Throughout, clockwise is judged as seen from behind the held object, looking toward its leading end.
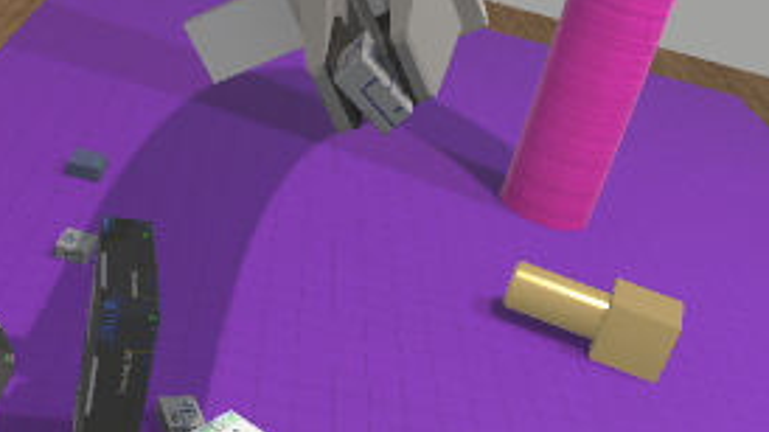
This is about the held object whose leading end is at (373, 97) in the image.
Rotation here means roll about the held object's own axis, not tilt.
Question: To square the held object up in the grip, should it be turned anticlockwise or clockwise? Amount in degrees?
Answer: 18° anticlockwise
